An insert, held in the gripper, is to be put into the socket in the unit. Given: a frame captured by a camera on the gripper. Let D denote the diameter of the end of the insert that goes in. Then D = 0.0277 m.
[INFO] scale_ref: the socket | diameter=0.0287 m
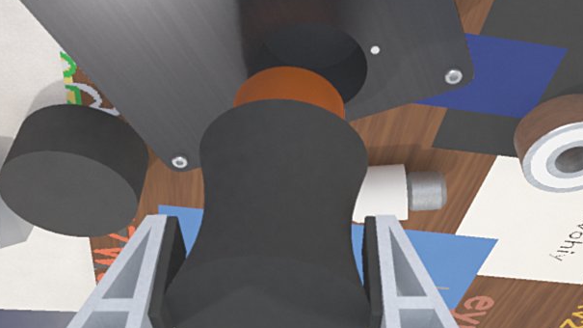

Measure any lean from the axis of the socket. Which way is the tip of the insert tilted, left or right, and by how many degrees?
Right, 2 degrees
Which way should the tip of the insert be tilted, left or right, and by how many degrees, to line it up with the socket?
Left, 2 degrees
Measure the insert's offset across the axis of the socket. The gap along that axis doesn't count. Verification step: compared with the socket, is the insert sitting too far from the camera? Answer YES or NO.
YES
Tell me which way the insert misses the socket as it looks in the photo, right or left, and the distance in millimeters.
Left, 5.3 millimeters
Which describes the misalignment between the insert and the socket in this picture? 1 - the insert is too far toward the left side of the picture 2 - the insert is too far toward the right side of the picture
1
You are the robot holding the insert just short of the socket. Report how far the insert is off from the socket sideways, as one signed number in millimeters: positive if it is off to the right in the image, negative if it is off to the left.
-5.3 mm
